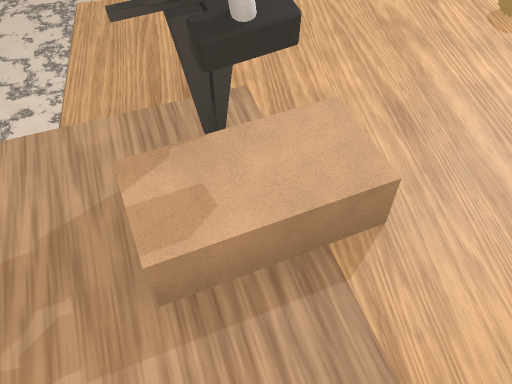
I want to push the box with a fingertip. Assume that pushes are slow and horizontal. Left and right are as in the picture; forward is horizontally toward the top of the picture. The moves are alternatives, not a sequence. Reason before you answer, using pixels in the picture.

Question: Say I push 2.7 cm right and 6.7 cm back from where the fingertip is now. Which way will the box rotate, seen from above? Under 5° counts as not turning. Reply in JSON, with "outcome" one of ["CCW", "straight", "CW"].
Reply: Center of mass: (254, 193)
Path: (214, 133) to (246, 195)
Looking along the push, its line passes 0.1 cm right of the center of mass.
That leaves almost no lever to turn it.
Answer: {"outcome": "straight"}

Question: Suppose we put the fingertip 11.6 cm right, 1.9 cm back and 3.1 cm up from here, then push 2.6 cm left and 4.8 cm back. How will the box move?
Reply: Center of mass: (254, 193)
Path: (360, 120) to (332, 168)
Looking along the push, its line passes 4.1 cm left of the center of mass.
Pushing on the left turns it clockwise.
Answer: It slides, and turns clockwise by about 10° (seen from above).

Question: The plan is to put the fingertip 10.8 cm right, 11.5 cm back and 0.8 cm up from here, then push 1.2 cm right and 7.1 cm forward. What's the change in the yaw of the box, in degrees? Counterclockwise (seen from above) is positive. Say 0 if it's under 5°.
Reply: Center of mass: (254, 193)
Path: (364, 242) to (366, 164)
Looking along the push, its line passes 7.8 cm right of the center of mass.
Pushing on the right turns it counterclockwise.
Answer: 25

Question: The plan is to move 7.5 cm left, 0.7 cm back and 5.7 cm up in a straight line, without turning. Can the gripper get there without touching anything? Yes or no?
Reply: Path of the gripper's tip: (214, 133) to (106, 87)
Height above the table: 0.4 cm to 6.1 cm
Nothing is in the way.
Answer: Yes

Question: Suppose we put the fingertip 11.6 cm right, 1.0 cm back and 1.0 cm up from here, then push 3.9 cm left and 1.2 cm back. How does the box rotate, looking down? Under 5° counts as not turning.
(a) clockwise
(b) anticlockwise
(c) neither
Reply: Center of mass: (254, 193)
Path: (354, 132) to (308, 143)
Looking along the push, its line passes 4.5 cm right of the center of mass.
Pushing on the right turns it counterclockwise.
Answer: b

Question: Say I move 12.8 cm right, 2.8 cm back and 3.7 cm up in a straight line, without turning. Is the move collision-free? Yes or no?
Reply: Path of the gripper's tip: (214, 133) to (380, 122)
Height above the table: 0.4 cm to 4.1 cm
After 7.3 cm, a finger hits the box at (304, 105).
Answer: No
